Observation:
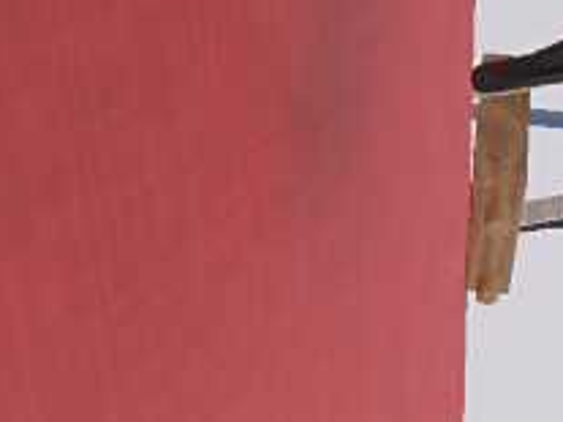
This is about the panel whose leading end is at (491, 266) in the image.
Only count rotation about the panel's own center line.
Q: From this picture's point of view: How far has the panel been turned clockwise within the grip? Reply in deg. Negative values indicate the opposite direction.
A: 9
